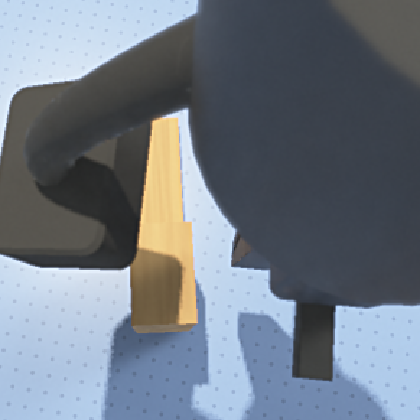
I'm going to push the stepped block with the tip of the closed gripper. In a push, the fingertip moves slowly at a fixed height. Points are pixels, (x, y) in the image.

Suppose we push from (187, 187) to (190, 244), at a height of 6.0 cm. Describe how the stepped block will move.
It slides, and turns clockwise by about 10° (seen from above).
